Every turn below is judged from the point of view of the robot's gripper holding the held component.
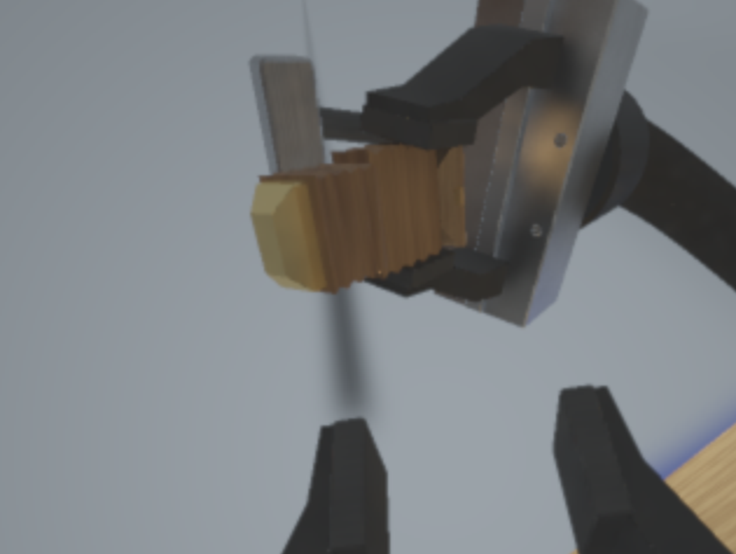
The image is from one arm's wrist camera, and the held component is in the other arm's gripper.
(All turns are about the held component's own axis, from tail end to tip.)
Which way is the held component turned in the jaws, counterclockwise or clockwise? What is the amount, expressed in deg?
clockwise, 13 degrees
